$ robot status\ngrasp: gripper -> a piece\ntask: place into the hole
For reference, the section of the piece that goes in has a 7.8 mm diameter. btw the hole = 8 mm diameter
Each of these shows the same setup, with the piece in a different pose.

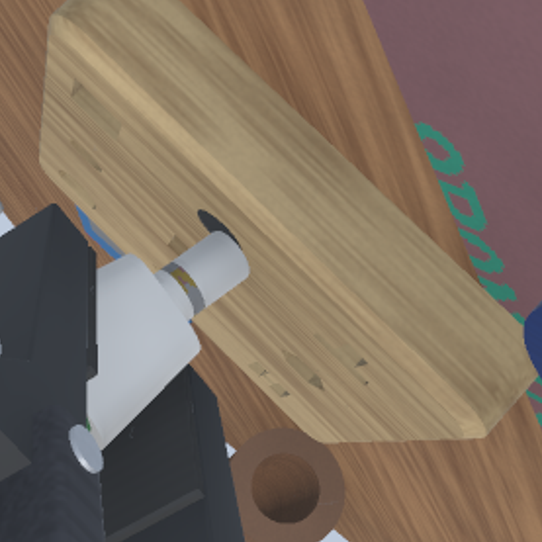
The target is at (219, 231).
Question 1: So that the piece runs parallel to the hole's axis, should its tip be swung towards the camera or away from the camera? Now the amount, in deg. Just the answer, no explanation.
6 degrees towards
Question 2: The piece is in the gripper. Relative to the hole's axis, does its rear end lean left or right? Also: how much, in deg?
9 degrees left
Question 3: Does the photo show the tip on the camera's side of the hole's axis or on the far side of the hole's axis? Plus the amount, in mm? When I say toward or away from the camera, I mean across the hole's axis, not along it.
1 mm to the far side

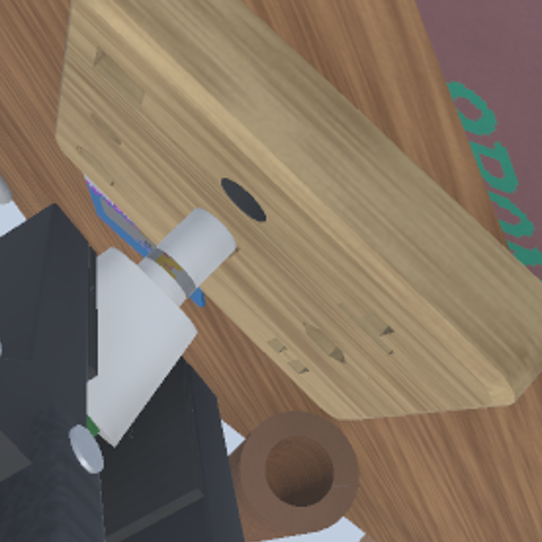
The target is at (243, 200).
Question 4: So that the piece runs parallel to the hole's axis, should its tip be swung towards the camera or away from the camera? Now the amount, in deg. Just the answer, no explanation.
0 degrees
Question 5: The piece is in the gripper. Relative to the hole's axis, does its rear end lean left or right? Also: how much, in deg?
0 degrees
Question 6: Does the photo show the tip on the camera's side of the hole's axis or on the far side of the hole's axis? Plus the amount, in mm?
0 mm

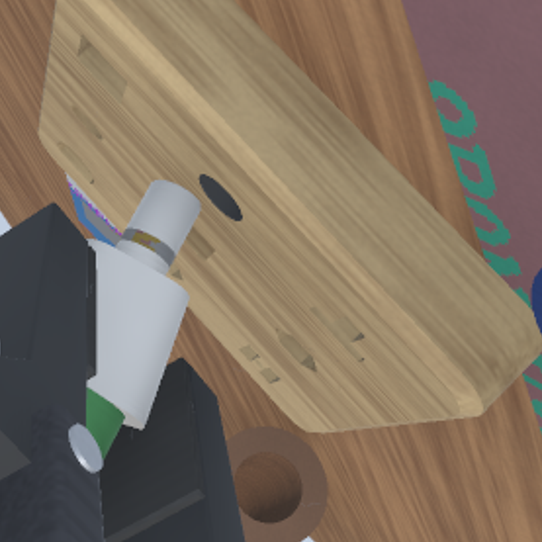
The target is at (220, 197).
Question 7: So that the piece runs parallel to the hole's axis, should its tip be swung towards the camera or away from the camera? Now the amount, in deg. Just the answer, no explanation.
5 degrees towards
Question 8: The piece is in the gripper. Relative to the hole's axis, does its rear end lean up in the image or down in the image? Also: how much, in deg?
19 degrees down
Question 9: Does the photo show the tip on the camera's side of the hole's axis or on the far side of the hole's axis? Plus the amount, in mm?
3 mm to the far side

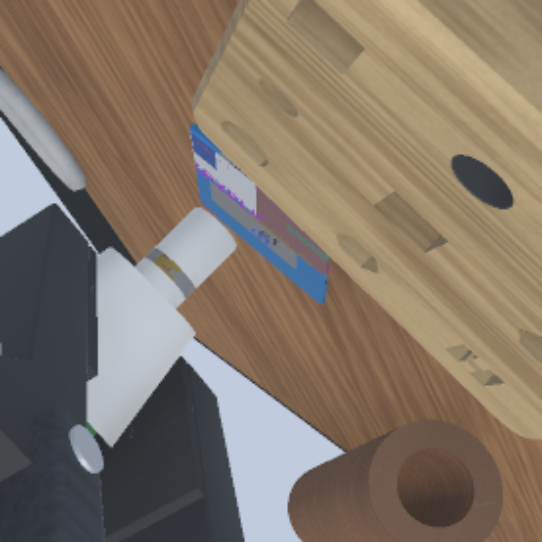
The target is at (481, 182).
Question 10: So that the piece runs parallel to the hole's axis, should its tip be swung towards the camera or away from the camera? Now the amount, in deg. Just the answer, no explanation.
2 degrees away
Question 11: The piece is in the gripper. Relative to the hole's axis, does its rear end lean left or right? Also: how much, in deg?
0 degrees
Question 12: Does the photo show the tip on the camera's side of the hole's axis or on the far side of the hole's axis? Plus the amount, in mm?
27 mm to the far side

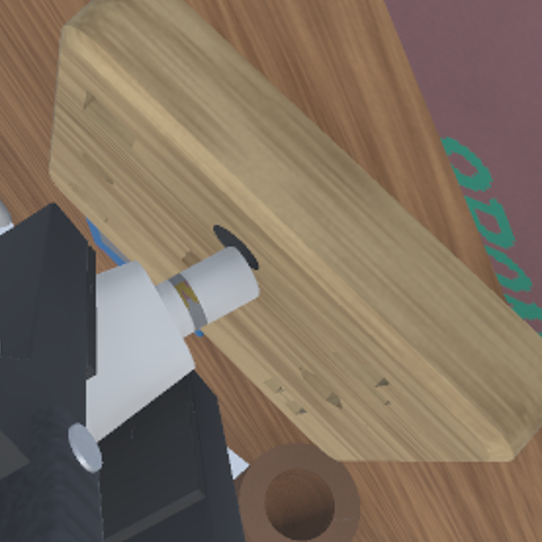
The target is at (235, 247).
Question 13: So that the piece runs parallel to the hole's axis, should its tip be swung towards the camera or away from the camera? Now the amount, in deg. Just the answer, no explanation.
2 degrees away
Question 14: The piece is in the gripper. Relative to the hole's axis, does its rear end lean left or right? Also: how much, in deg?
17 degrees left
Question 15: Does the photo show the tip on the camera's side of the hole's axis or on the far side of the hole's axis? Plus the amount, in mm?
1 mm to the far side

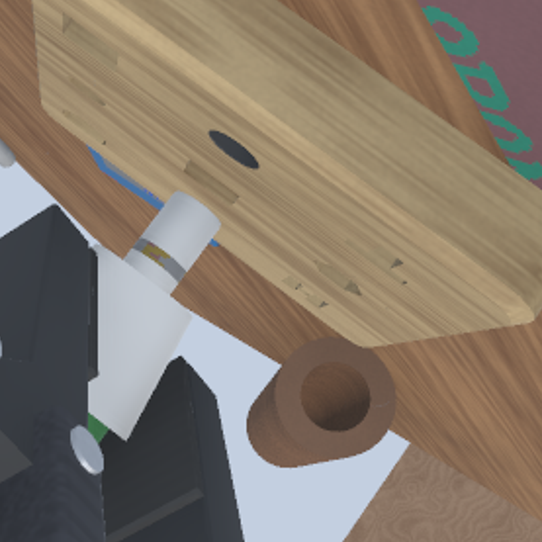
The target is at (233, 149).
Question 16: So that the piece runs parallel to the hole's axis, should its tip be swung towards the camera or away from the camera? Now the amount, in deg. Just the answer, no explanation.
0 degrees
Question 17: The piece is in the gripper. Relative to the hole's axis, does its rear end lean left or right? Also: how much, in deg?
0 degrees
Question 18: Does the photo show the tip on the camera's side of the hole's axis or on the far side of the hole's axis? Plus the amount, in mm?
3 mm to the far side

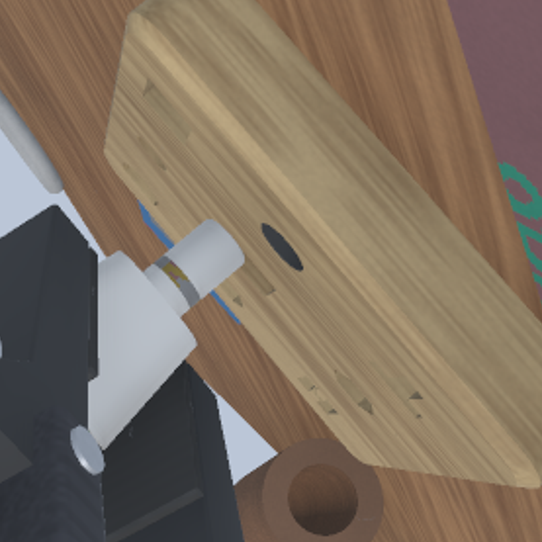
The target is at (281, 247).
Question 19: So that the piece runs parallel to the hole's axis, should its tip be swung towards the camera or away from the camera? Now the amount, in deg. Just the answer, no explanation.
1 degree towards
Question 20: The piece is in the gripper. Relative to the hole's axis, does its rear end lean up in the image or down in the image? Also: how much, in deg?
0 degrees
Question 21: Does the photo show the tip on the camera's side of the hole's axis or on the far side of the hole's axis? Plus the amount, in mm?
1 mm to the far side
